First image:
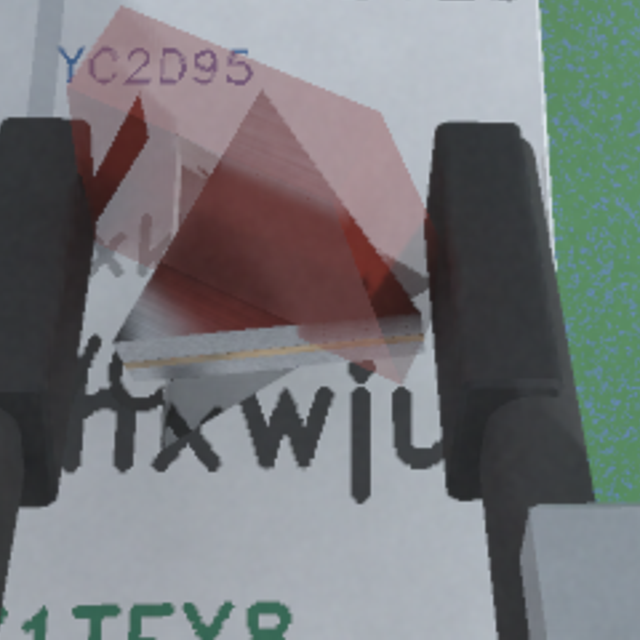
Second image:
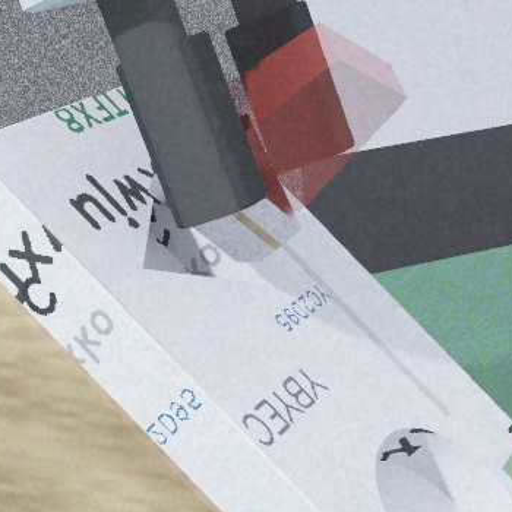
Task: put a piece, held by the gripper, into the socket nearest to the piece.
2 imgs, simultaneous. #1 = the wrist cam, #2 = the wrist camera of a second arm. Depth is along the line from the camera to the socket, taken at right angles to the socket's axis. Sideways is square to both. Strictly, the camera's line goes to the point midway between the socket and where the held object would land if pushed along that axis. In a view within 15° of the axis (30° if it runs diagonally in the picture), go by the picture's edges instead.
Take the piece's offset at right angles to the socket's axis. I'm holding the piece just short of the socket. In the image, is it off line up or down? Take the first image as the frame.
down

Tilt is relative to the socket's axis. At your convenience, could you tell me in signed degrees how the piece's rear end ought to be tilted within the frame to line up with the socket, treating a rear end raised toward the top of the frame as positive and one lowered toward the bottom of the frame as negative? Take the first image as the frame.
-8°

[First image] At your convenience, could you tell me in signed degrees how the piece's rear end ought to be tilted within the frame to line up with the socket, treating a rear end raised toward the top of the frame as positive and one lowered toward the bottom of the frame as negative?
-8°

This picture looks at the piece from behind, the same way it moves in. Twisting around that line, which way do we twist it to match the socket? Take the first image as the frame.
Counterclockwise.

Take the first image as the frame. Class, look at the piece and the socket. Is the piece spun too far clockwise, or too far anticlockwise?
clockwise

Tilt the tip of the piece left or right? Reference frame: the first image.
Left

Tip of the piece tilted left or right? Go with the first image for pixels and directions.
Right

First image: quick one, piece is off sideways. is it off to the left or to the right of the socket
to the right

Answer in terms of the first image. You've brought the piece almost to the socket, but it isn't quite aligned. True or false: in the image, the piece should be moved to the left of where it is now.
True
